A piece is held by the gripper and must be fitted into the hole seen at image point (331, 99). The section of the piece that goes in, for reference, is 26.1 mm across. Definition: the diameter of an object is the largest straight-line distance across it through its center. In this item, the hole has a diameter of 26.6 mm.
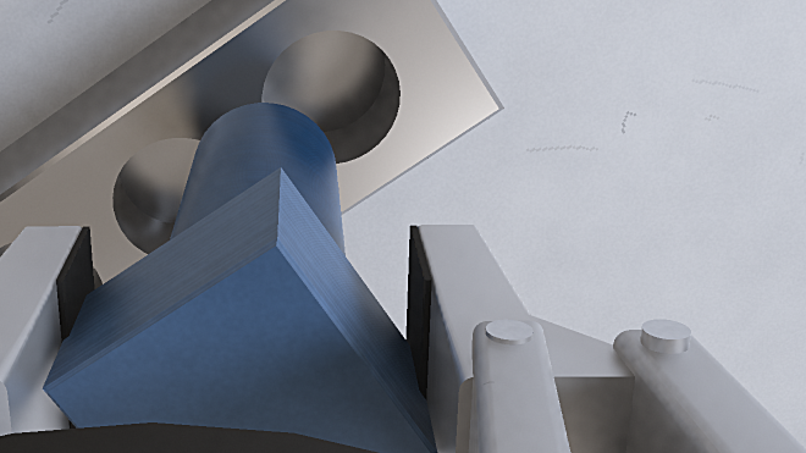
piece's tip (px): (264,172)
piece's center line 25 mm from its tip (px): (260,220)
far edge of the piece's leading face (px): (282,237)
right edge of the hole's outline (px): (398,81)
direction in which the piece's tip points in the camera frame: [0.01, -0.37, 0.93]
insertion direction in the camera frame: [-0.08, -0.43, 0.90]
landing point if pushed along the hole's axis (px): (260,145)
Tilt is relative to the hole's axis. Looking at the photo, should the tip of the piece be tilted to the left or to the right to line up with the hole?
To the left.
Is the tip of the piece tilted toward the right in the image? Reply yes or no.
yes
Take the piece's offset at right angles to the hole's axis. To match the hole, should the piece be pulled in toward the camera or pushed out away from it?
Pulled in
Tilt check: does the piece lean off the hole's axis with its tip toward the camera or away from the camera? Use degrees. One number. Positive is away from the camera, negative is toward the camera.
5
